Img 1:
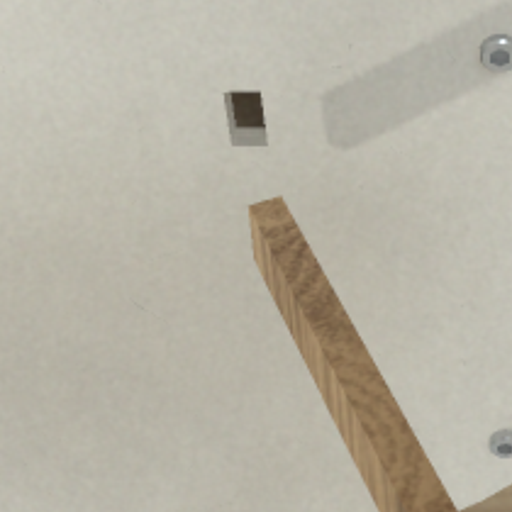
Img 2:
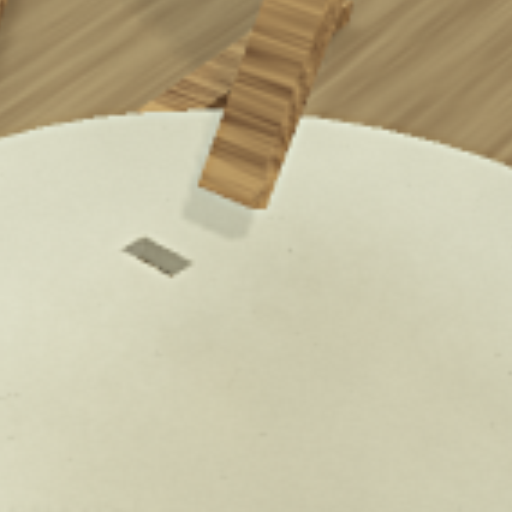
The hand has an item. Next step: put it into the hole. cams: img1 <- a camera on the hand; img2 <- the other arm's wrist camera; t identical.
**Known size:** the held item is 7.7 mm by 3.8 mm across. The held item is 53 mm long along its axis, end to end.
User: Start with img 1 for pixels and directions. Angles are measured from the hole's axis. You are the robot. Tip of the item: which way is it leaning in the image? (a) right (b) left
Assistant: b
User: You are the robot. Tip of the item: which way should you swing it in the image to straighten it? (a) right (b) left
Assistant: a
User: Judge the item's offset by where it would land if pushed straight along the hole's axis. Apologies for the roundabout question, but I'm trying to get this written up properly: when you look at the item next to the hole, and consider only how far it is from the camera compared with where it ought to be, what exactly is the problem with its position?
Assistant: It's too far from the camera
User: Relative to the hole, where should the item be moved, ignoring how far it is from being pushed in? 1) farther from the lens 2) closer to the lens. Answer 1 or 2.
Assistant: 2
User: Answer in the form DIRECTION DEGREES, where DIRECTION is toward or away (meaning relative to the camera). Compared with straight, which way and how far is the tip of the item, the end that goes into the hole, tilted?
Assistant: away 11
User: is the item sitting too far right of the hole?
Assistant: yes
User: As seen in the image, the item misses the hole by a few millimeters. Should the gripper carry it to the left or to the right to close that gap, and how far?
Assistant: To the left, 4.8 mm
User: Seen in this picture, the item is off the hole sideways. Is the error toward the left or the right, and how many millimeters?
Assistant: Toward the right, 4.8 mm
